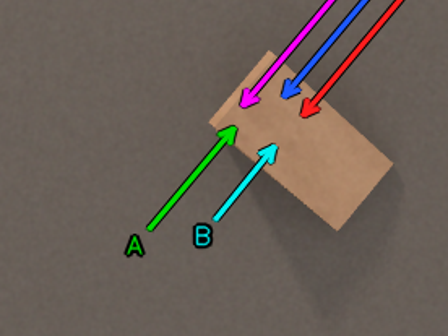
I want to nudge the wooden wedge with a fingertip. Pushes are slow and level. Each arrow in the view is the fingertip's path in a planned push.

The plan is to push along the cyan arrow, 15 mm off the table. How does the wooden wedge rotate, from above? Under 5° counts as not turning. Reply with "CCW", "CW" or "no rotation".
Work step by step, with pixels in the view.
The push goes from (215, 218) to (273, 147).
In the view, it goes mostly up.
The center of mass is at (288, 132).
The push's line passes through the center of mass.
Pushing up, through the center of mass, slides it with almost no turn.
Answer: no rotation
